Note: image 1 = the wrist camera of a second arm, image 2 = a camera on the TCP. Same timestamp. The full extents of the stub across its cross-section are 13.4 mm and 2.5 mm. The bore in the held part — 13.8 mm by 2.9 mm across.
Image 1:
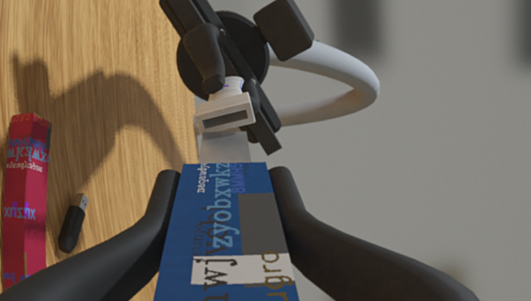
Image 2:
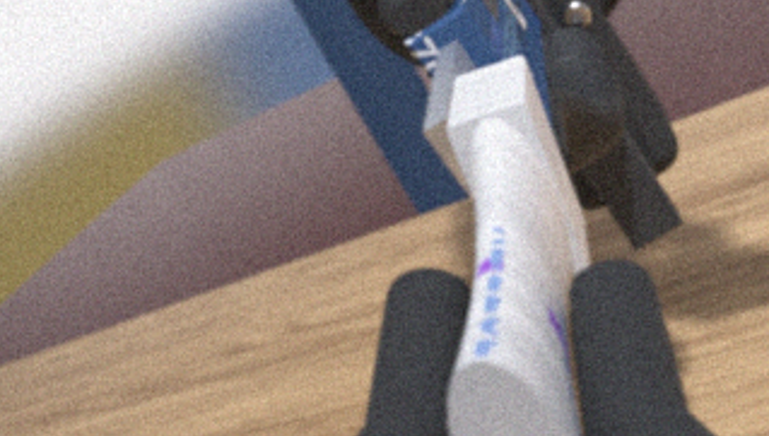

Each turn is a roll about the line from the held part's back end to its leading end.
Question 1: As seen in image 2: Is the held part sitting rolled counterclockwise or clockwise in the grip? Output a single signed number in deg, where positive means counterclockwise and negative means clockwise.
+17
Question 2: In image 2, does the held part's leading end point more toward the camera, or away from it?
away
